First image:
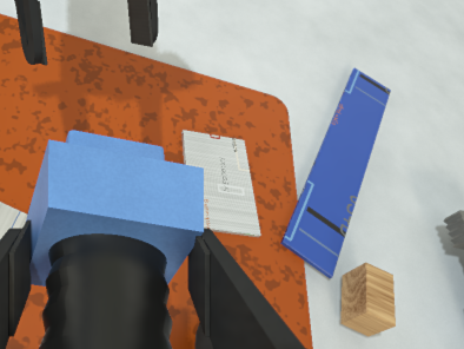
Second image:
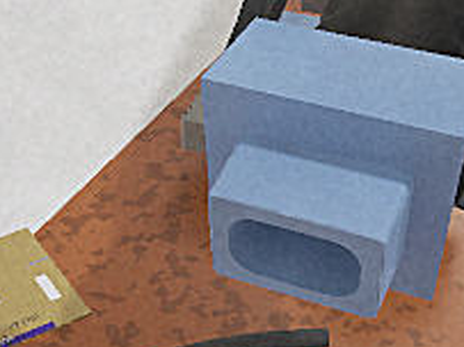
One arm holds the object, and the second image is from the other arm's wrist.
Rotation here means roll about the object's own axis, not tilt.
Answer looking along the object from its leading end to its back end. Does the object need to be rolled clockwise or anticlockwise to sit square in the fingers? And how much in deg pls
Clockwise, 15°

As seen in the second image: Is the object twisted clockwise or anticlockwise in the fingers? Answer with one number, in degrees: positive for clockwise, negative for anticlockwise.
-15

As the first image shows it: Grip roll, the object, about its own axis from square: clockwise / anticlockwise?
Clockwise
